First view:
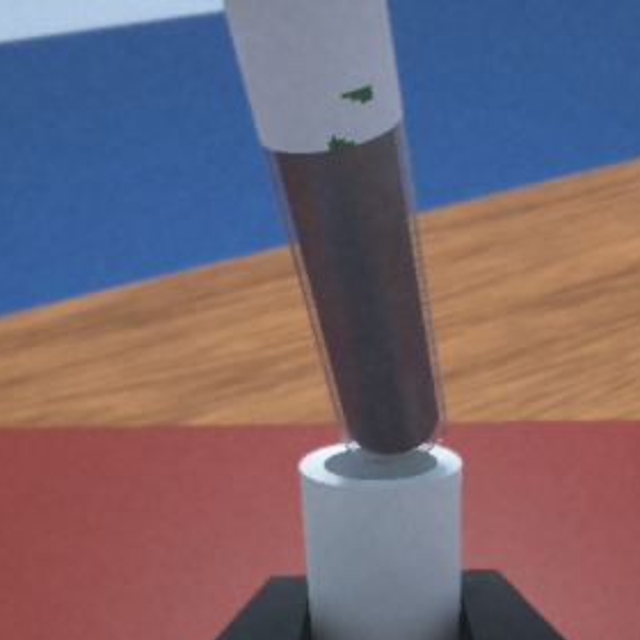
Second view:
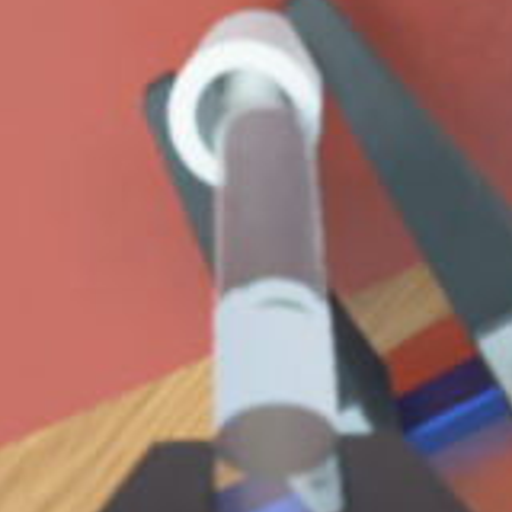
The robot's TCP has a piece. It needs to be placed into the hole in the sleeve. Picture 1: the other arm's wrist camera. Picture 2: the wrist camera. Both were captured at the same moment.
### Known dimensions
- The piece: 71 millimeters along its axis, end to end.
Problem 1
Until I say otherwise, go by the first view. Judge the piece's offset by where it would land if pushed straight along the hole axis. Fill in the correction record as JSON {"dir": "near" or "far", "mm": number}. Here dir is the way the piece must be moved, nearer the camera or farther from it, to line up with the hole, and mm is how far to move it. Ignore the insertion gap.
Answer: {"dir": "far", "mm": 2}
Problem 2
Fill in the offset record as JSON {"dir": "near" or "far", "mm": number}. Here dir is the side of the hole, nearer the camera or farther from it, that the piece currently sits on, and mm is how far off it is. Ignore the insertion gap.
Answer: {"dir": "near", "mm": 2}
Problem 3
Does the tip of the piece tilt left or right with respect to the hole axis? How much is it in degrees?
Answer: 9° right
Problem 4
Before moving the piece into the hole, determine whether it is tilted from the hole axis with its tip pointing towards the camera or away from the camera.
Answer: away
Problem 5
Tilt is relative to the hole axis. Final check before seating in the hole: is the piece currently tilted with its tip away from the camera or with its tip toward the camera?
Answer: It is tilted with its tip 22° away from the camera.
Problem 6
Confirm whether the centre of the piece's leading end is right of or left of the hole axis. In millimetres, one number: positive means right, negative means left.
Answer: 2
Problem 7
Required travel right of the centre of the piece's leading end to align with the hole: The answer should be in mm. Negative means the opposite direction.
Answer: -2
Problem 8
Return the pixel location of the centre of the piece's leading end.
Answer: [395, 433]
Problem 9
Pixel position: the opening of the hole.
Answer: [381, 462]
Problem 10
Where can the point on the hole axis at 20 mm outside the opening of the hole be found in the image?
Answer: [375, 297]
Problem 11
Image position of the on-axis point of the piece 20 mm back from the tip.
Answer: [363, 281]
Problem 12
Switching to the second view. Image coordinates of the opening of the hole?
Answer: [245, 119]
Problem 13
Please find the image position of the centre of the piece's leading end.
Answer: [264, 134]
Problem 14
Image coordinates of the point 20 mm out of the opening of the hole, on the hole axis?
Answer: [234, 154]
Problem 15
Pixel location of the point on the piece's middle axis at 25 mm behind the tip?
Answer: [269, 260]
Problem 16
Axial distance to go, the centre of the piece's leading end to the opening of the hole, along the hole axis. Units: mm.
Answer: 4 mm
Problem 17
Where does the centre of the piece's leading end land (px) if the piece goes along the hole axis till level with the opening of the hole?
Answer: [266, 127]
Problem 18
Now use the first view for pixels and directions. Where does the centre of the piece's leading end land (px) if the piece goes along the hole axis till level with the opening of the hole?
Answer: [396, 467]
